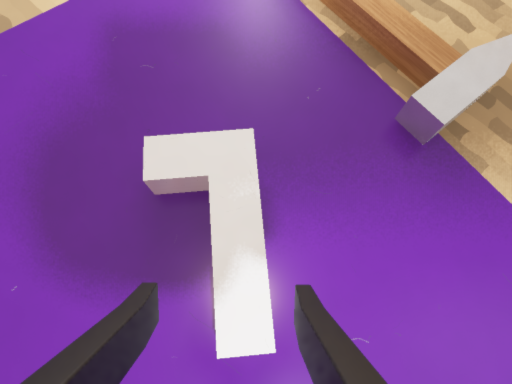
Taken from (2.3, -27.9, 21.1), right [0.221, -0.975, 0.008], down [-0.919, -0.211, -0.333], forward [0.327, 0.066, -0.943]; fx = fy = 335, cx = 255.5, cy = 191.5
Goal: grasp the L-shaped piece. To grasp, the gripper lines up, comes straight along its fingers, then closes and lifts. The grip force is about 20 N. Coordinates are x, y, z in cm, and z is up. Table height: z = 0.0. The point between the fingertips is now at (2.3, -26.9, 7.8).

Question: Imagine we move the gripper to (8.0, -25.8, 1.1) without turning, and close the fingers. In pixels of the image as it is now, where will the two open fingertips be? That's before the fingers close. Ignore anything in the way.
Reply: (199, 207) and (281, 208)

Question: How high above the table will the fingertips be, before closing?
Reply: 1.1 cm

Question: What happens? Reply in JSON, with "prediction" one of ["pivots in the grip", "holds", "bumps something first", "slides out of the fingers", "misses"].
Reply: {"prediction": "holds"}

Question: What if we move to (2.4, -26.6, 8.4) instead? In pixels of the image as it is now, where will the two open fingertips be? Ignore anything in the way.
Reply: (147, 299) and (289, 301)

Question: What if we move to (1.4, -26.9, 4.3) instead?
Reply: (172, 324) and (281, 326)

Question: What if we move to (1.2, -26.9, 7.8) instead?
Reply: (148, 335) and (288, 337)

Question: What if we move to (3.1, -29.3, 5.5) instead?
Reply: (229, 298) and (343, 300)

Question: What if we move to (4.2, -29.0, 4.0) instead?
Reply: (231, 274) and (333, 276)

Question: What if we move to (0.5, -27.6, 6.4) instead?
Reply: (172, 353) and (300, 355)

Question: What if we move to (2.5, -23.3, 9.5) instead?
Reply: (45, 272) and (196, 274)

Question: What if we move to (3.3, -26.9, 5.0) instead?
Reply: (181, 281) and (291, 283)
